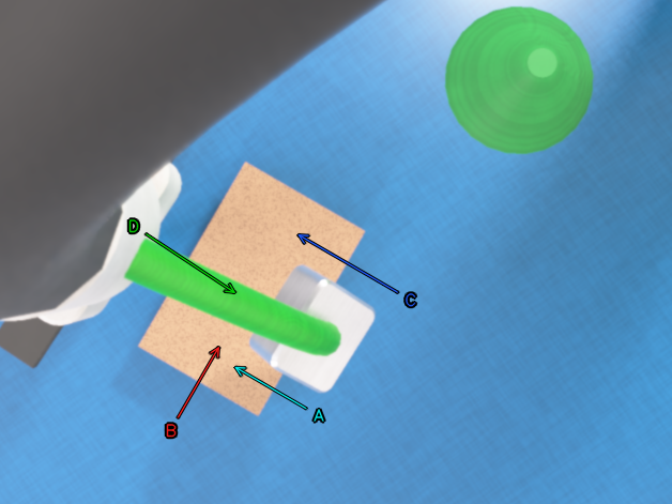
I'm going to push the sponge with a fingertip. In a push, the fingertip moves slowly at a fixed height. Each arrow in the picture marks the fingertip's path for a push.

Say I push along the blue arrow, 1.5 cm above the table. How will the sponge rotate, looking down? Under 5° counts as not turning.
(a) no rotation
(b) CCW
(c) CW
b
